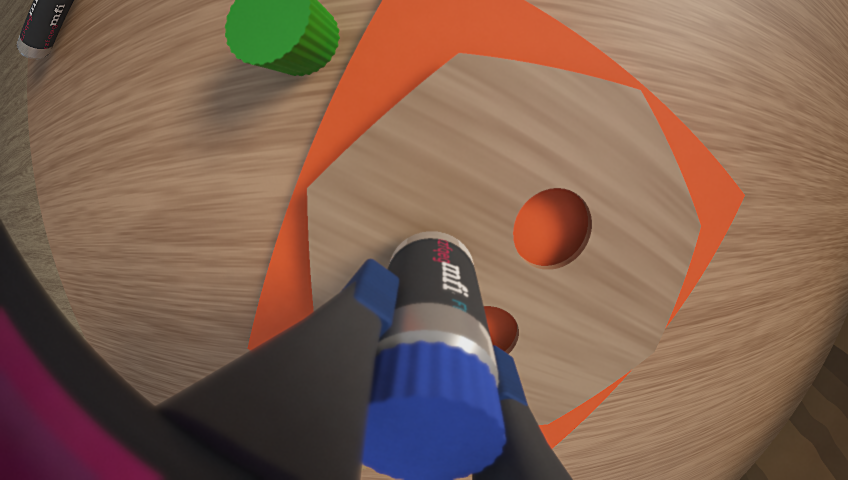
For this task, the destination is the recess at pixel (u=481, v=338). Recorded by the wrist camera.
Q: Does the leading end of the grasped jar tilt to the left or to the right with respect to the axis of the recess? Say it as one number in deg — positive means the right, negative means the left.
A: +1
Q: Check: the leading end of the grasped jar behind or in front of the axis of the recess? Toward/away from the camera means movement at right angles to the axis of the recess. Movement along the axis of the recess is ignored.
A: in front
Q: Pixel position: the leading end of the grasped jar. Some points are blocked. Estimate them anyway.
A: [431, 268]
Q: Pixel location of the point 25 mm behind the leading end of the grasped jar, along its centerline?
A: [430, 311]
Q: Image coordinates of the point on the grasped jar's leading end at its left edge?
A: [397, 273]
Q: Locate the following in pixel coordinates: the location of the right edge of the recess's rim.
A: [518, 331]
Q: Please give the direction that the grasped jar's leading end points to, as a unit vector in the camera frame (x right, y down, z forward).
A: [0.04, -0.34, 0.94]
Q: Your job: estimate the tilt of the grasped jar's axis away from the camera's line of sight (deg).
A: 26
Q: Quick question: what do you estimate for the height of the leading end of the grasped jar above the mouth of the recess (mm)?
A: 4.7
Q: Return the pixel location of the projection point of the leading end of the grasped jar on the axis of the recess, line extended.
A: [483, 345]
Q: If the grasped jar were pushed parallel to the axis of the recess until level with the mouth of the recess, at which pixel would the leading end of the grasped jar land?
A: [431, 262]
